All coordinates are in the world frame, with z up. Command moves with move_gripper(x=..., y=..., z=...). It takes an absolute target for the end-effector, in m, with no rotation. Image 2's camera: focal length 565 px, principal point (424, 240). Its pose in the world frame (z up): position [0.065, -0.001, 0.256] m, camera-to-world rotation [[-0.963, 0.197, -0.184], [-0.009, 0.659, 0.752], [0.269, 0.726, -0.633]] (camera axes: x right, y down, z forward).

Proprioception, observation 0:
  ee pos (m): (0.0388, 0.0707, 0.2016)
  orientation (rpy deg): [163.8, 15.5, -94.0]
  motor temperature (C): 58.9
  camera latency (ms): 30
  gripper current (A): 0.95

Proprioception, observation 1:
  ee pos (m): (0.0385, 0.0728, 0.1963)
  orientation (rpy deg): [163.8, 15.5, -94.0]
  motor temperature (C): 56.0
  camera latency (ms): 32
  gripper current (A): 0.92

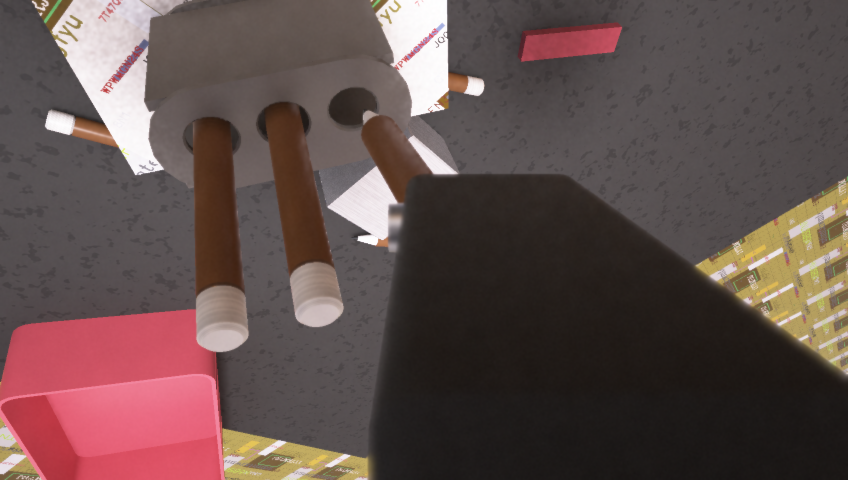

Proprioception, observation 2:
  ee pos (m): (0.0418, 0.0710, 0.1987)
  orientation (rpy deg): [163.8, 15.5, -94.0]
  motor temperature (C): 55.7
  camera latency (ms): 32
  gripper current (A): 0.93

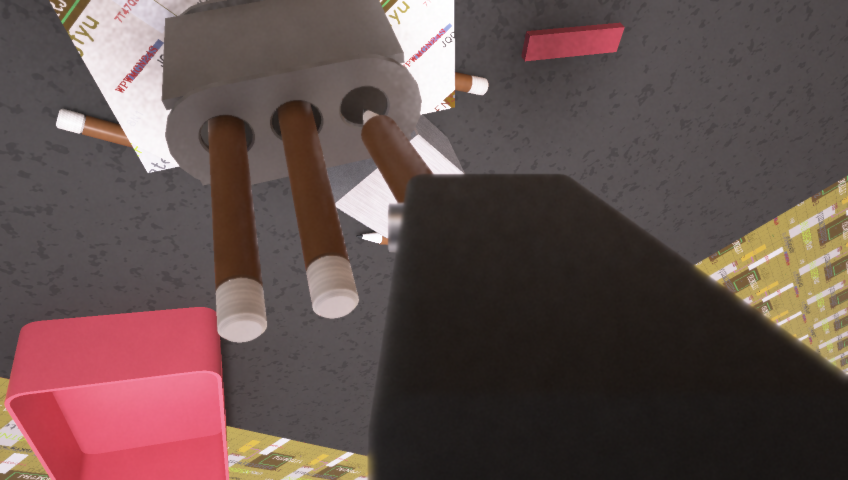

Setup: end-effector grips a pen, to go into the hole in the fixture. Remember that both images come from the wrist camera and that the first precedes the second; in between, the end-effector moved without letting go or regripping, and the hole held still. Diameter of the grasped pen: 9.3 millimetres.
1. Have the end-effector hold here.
move_gripper(x=0.0418, y=0.0710, z=0.1987)
